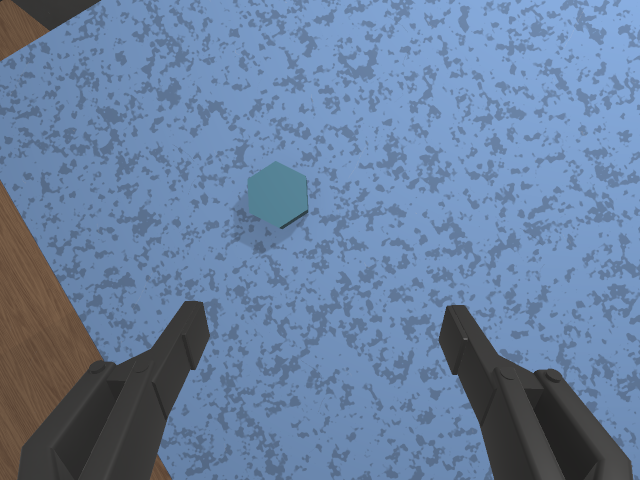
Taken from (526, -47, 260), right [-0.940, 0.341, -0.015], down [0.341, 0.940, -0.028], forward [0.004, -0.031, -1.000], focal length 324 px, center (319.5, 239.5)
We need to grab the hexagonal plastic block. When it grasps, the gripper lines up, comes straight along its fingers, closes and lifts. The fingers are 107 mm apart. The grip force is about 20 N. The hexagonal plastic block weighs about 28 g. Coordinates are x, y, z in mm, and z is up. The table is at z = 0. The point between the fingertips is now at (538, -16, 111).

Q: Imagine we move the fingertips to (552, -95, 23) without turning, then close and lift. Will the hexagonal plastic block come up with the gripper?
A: No.

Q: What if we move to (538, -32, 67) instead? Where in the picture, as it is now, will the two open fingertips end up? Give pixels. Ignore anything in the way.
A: (224, 277) and (405, 280)

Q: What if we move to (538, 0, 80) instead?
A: (237, 334) and (431, 337)
